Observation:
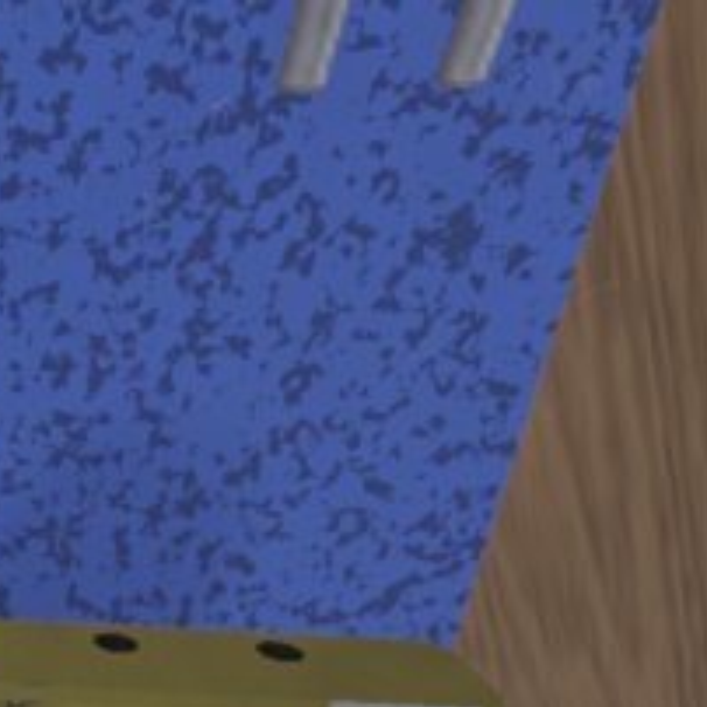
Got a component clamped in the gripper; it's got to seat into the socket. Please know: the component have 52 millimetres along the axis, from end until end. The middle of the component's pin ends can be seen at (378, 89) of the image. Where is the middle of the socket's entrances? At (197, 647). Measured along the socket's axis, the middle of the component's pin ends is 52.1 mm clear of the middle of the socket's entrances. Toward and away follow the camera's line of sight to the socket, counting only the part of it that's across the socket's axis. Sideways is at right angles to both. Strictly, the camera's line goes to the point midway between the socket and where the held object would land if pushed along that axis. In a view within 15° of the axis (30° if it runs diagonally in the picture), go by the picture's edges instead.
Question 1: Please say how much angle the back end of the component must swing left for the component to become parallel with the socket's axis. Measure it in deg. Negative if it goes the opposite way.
-1
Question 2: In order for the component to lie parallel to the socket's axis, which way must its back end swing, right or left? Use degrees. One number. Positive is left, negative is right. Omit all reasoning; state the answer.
-1
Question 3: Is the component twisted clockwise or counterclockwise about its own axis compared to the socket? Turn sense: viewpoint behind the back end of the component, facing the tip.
Counterclockwise
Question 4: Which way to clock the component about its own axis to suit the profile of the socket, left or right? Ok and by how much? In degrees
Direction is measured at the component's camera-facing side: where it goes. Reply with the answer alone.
Left, 22°
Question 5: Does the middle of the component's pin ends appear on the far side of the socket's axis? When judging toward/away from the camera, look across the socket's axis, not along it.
Yes
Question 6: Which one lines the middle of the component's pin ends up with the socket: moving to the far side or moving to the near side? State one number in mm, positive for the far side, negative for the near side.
-17.8
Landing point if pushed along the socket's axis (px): (205, 590)
